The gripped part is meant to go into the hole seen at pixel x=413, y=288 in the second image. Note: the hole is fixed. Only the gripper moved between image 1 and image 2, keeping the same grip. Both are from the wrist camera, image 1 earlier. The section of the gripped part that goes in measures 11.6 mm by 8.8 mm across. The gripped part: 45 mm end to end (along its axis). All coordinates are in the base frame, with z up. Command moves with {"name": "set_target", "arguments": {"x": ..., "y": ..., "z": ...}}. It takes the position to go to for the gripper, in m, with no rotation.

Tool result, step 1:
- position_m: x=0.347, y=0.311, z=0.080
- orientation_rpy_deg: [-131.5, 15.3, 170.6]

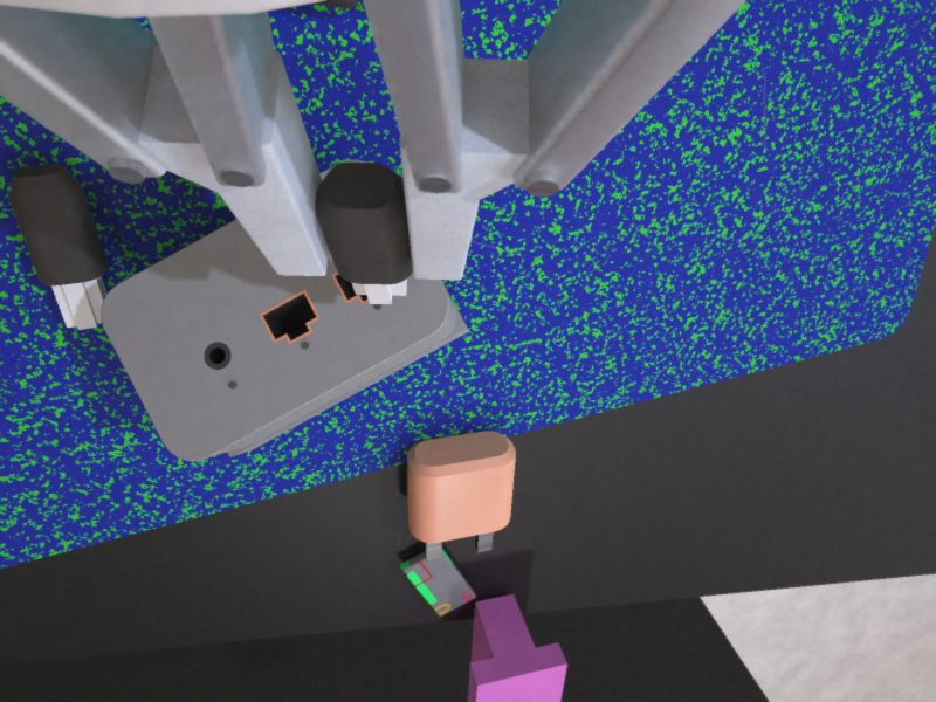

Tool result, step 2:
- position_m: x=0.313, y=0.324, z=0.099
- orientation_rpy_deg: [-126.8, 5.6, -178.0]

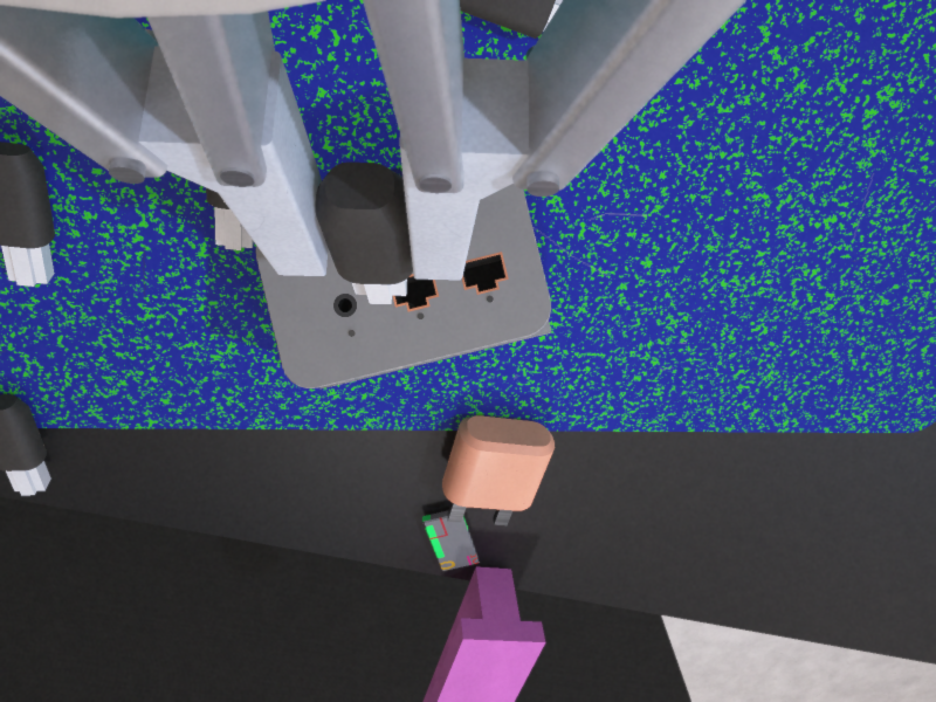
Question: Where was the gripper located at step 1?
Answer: x=0.347, y=0.311, z=0.080

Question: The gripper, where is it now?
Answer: x=0.313, y=0.324, z=0.099

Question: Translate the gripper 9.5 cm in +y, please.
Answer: {"name": "set_target", "arguments": {"x": 0.313, "y": 0.419, "z": 0.099}}
